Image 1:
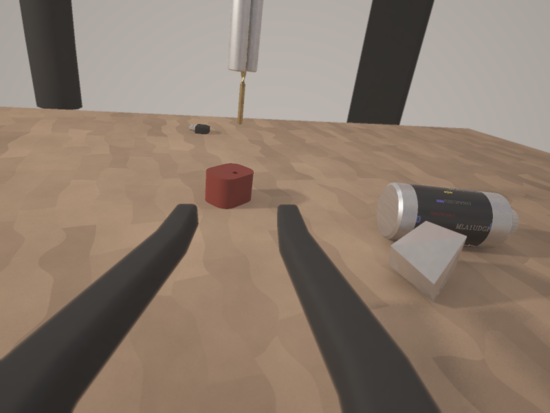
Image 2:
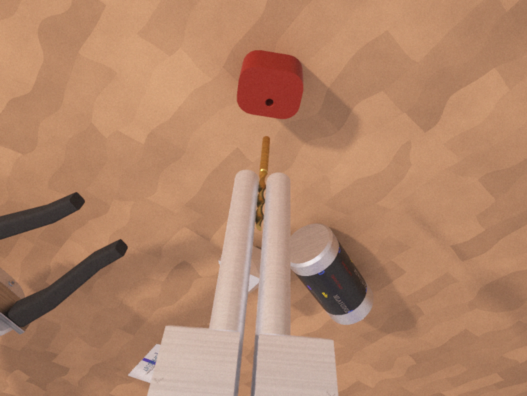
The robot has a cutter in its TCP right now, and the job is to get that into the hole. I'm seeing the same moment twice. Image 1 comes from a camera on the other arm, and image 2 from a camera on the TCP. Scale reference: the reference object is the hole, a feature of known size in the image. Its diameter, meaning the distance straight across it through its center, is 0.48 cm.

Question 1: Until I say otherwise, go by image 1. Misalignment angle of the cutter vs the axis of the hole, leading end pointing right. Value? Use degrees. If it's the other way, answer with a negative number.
0
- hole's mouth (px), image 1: (235, 172)
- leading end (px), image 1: (239, 123)
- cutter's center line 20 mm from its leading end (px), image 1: (241, 96)
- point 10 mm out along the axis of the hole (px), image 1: (236, 160)
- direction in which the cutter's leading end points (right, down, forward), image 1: [-0.12, 0.90, 0.43]
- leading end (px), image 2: (266, 138)
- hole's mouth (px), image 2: (269, 102)
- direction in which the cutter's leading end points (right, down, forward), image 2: [0.05, -0.63, 0.77]
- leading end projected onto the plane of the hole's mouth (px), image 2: (269, 103)
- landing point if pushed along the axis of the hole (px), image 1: (235, 172)
